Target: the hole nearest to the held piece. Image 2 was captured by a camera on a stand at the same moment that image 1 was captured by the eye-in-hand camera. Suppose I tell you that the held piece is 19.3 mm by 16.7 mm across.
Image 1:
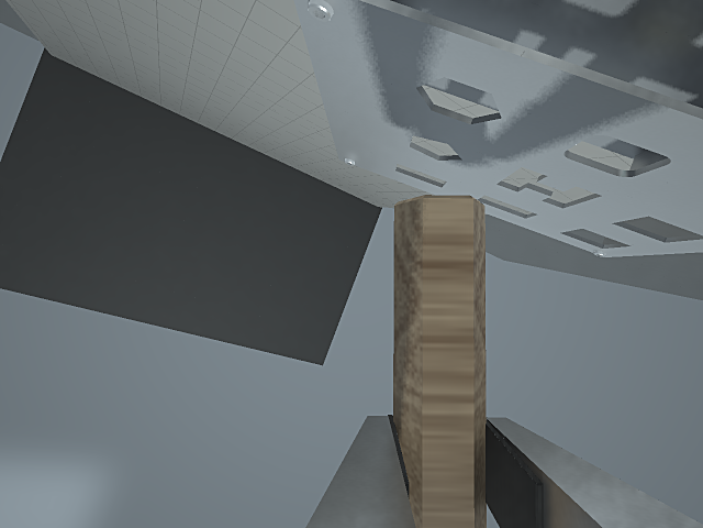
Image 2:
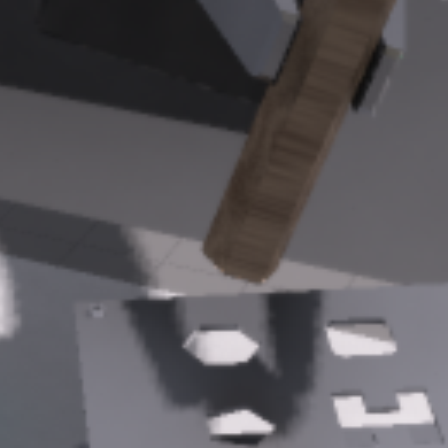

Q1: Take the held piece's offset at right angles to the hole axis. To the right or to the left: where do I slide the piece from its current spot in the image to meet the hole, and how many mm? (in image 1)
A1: To the left, 3.6 mm

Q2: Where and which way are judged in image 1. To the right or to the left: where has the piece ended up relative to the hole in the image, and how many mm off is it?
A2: To the right, 3.6 mm

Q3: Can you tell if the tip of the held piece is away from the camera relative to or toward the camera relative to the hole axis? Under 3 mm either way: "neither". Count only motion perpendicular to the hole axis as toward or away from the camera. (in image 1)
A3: neither

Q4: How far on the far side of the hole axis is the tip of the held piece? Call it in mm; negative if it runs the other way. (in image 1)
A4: -0.8

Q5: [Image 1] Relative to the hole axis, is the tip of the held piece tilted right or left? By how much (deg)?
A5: Left, 20°

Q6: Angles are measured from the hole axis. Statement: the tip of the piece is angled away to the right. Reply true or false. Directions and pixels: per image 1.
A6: false
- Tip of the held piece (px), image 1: (439, 201)
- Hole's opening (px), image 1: (458, 103)
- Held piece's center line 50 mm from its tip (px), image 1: (439, 440)
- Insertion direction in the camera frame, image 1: [0.35, -0.94, 0.01]
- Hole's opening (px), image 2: (222, 344)
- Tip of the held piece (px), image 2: (237, 263)
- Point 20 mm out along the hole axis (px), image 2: (223, 273)
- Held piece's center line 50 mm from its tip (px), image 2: (318, 74)
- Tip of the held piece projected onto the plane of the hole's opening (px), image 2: (235, 341)
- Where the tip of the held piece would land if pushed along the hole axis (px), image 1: (475, 106)

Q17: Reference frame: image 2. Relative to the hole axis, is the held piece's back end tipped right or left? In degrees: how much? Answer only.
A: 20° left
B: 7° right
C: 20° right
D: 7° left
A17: C

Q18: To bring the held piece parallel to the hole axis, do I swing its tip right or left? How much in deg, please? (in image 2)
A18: Right, 20°
